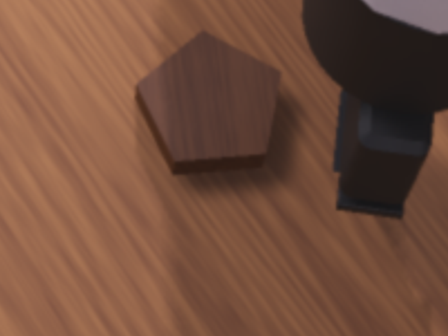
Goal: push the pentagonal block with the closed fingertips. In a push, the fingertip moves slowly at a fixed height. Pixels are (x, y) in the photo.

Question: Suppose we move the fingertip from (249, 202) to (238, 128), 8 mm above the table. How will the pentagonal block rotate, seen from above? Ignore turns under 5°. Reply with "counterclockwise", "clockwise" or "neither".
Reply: counterclockwise
